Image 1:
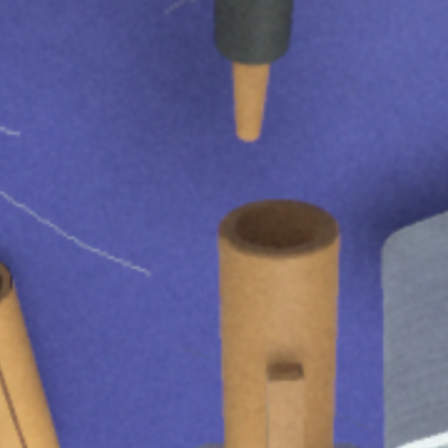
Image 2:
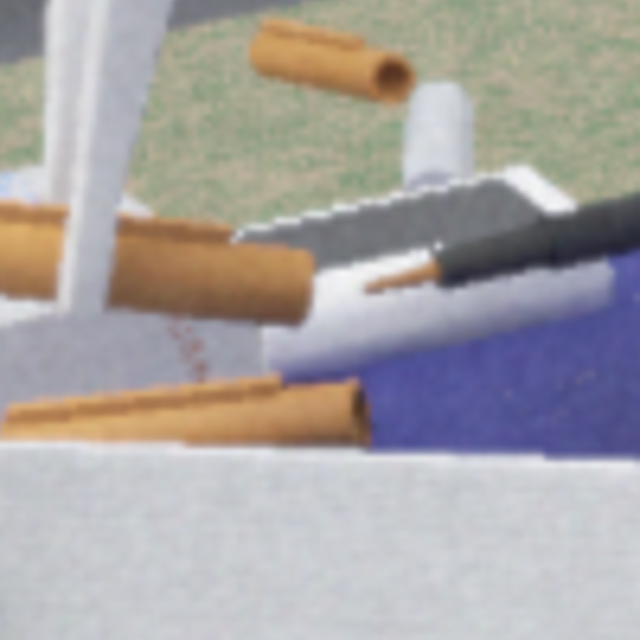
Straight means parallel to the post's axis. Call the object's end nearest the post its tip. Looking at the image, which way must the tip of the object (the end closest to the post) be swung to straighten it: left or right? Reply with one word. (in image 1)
right
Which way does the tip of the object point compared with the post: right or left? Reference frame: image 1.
Left
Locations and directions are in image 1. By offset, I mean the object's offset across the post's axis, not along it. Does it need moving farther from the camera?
Yes.
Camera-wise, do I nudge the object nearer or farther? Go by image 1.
farther
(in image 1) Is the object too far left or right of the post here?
right
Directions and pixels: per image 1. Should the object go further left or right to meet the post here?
left
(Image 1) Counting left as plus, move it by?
3.2 mm
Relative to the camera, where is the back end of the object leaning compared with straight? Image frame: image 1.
Toward the camera
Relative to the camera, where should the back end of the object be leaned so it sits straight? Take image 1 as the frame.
Away from the camera
